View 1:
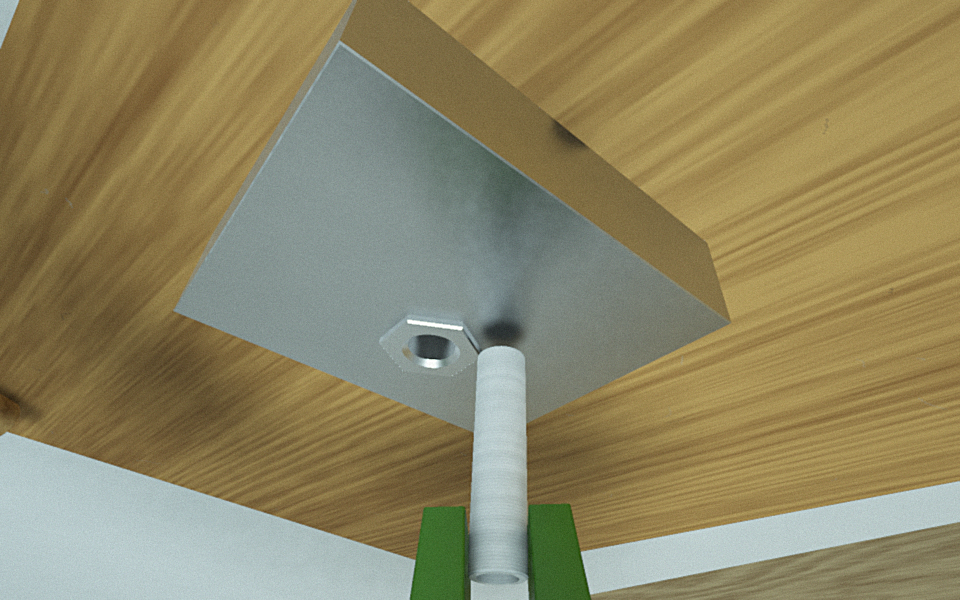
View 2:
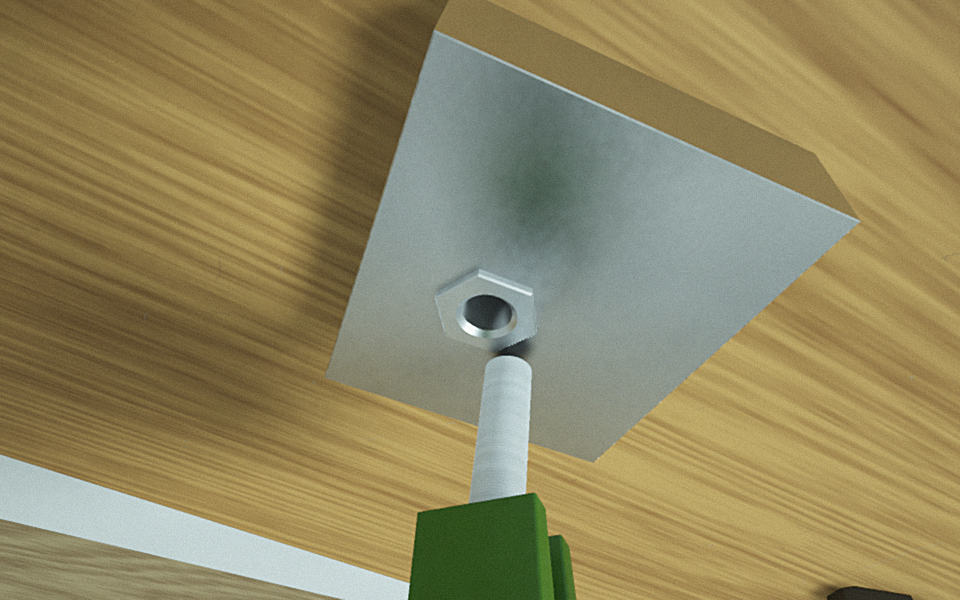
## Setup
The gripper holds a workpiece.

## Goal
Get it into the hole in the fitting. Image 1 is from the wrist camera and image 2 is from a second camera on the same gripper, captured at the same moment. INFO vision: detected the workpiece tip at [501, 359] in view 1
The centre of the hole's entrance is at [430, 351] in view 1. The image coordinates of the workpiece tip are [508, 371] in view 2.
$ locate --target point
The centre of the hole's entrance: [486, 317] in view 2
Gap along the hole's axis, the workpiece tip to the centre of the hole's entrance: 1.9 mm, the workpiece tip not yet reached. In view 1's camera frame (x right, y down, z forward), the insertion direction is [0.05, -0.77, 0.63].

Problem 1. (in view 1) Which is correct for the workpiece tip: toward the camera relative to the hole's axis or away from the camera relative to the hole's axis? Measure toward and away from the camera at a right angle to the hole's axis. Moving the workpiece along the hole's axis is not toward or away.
Toward
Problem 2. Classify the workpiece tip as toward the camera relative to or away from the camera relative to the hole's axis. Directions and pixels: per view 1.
Toward
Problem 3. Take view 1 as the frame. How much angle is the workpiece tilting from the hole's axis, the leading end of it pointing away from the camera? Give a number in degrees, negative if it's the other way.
0
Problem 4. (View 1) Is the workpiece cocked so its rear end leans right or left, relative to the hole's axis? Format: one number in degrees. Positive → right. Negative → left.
1
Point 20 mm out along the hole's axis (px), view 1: [421, 427]
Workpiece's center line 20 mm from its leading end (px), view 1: [500, 437]
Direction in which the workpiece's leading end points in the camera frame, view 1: [0.04, -0.77, 0.63]
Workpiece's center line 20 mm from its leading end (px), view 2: [502, 442]
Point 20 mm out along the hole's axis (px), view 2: [476, 387]
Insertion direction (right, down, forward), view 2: [0.11, -0.68, 0.72]
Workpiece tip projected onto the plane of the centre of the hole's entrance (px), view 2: [509, 365]
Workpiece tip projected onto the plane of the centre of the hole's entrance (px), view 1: [501, 353]
